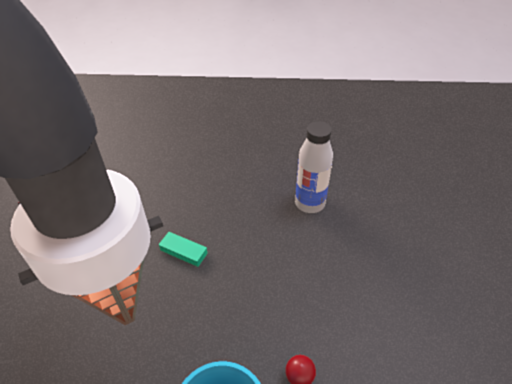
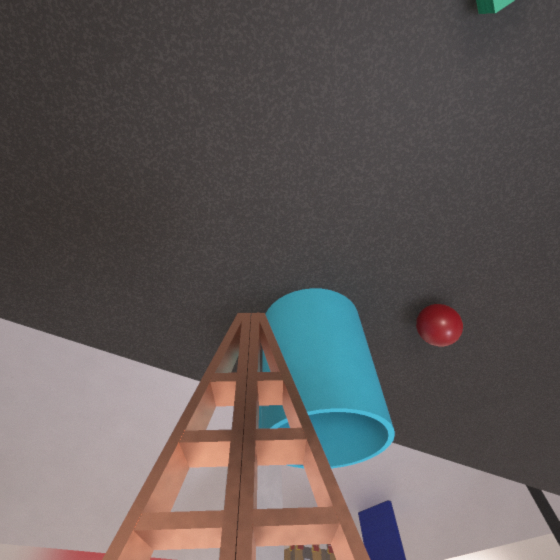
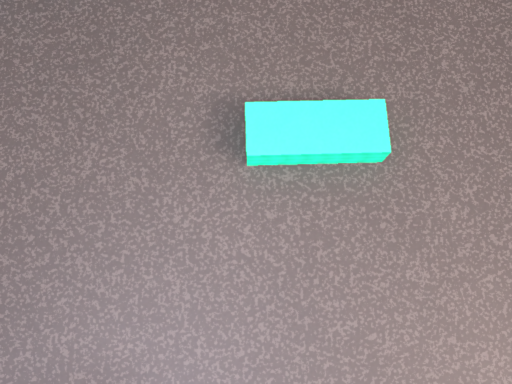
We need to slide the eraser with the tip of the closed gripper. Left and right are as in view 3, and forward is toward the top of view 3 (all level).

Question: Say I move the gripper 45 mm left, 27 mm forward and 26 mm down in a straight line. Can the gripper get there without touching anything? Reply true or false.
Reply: true
